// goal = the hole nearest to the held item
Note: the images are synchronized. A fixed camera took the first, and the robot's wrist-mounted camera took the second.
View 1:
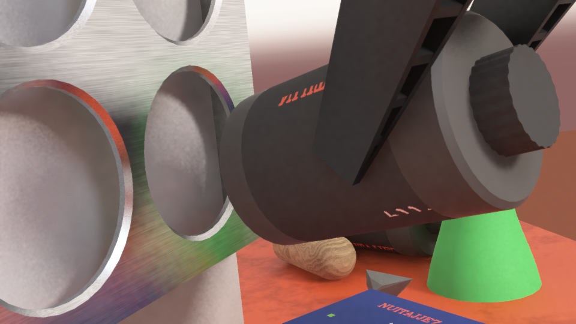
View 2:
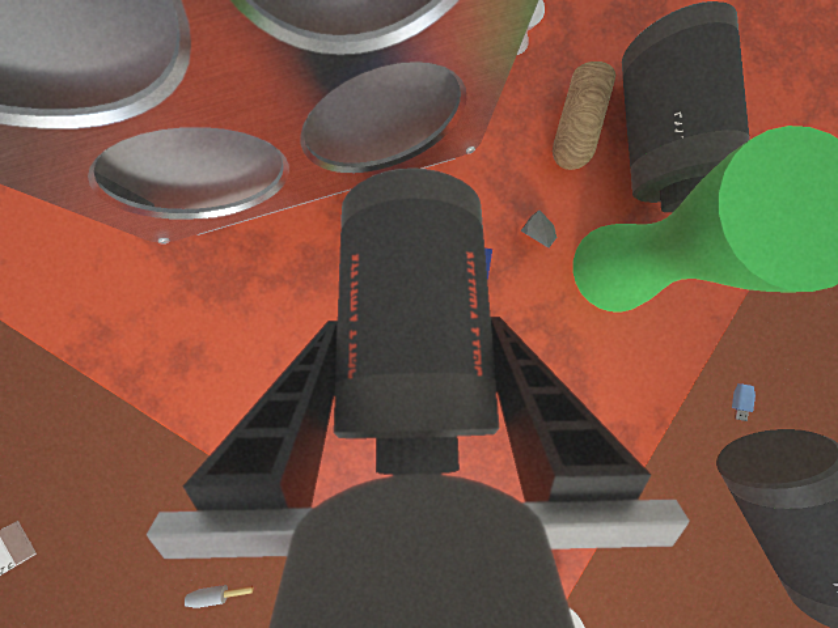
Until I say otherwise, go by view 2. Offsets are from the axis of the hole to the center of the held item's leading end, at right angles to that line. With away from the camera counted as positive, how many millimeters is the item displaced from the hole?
7 mm
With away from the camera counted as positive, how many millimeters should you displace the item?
-7 mm
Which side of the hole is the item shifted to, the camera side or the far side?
The far side, 7 mm.
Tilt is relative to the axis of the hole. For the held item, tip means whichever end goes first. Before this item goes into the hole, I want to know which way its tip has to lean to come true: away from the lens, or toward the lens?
Toward the lens
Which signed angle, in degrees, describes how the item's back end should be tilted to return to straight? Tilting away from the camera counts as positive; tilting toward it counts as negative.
+16°
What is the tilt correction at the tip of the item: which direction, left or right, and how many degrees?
Left, 14°
